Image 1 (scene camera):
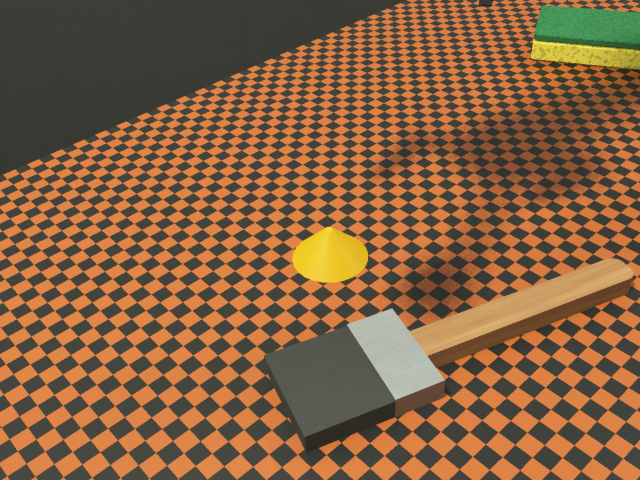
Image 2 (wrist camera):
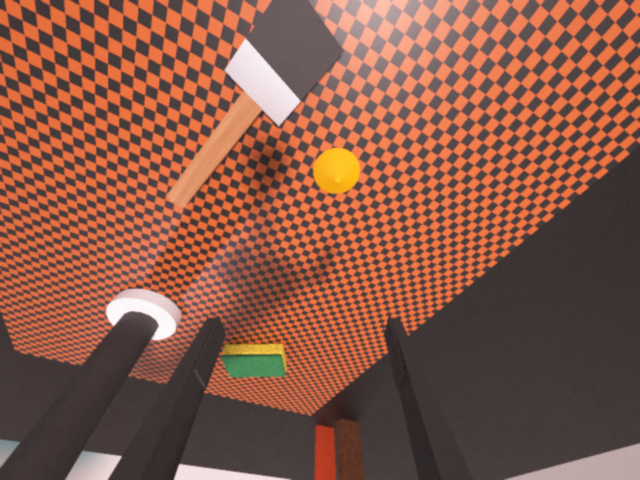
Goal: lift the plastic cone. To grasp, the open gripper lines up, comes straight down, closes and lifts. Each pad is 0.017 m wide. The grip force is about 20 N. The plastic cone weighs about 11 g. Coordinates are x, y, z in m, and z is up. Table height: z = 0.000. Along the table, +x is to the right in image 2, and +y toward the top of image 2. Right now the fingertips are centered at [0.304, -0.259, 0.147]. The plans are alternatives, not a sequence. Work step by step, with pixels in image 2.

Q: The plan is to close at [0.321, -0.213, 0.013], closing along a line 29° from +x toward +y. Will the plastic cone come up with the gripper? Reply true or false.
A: Open fingertips: [288, 188] and [377, 140]
Their height above the table: 0.013 m
Way in: clear.
The fingers overlap it by 0.006 m from their tips.
They meet a corner or a slope.
That's too steep for friction to hold.
Answer: false

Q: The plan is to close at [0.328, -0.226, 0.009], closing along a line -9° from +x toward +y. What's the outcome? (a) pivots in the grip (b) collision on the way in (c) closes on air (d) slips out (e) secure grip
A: Open fingertips: [289, 170] and [383, 185]
Their height above the table: 0.009 m
Way in: clear.
The fingers overlap it by 0.012 m from their tips.
They meet a corner or a slope.
That's too steep for friction to hold.
Answer: d
